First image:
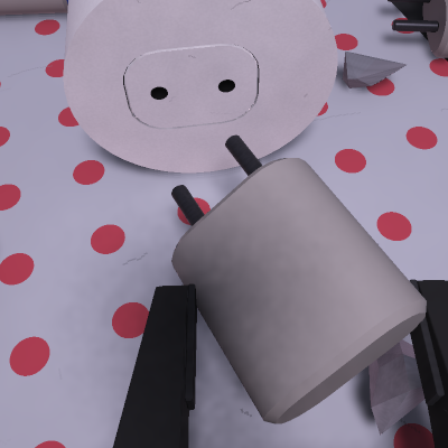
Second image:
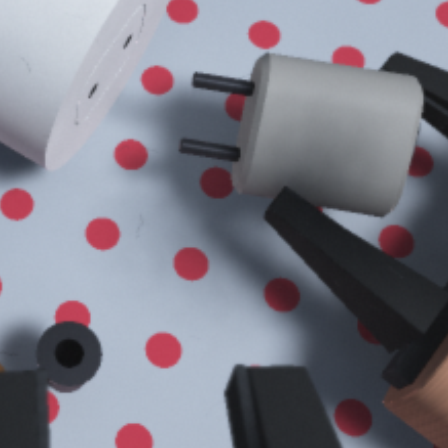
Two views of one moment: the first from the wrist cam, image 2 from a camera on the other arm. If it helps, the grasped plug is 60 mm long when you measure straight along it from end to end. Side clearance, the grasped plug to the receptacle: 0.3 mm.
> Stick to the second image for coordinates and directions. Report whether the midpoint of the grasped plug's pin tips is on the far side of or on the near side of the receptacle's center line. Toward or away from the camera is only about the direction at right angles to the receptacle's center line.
far side
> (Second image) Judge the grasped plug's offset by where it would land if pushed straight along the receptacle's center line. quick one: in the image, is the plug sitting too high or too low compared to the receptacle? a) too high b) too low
b
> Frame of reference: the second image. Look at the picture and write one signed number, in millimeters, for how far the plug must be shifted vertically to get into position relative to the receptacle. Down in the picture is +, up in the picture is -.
-1 mm
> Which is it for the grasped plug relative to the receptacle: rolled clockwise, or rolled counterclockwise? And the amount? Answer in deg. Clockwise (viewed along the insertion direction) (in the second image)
31° counterclockwise
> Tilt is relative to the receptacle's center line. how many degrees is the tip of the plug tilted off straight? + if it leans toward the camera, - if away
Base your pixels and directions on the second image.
+11°
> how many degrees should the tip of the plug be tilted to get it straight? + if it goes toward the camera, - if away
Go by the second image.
-11°
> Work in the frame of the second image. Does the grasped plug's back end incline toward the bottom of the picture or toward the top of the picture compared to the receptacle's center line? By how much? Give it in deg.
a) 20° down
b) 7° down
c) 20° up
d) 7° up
c
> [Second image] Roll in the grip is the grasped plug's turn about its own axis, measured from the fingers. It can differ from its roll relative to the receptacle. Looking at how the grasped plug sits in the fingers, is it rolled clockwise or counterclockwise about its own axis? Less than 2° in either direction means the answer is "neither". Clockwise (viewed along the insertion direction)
counterclockwise
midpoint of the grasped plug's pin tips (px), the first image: (204, 165)
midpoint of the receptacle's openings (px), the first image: (193, 89)
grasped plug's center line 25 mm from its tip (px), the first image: (256, 238)
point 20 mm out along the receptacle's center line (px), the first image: (200, 143)
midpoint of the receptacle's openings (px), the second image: (110, 65)
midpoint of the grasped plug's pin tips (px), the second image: (186, 112)
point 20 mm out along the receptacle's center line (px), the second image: (171, 99)
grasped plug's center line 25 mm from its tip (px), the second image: (274, 127)
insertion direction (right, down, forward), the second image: [-0.83, -0.51, 0.21]
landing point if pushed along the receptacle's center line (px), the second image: (110, 69)
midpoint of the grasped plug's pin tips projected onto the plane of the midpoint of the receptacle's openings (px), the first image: (194, 96)
